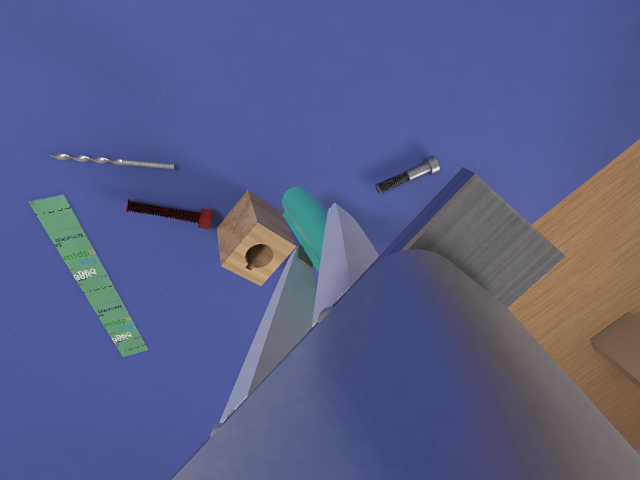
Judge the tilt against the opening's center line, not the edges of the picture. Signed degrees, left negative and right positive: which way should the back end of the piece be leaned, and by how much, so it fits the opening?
-3°

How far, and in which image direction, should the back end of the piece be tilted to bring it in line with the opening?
3° to the left

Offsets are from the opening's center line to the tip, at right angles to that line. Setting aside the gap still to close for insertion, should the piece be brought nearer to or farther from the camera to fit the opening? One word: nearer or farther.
farther

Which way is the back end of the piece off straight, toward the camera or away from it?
Toward the camera, by 4°.

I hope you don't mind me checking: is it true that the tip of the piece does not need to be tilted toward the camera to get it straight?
No

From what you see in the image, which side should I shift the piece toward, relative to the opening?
The left

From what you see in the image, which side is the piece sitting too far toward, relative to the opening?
The right

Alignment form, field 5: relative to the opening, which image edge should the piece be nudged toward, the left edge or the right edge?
Left edge
